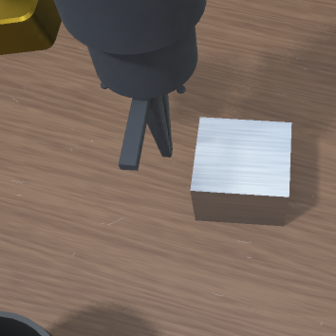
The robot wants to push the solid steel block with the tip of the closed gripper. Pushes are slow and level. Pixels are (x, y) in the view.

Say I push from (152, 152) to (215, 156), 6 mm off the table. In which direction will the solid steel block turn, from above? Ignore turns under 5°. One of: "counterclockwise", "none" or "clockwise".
clockwise
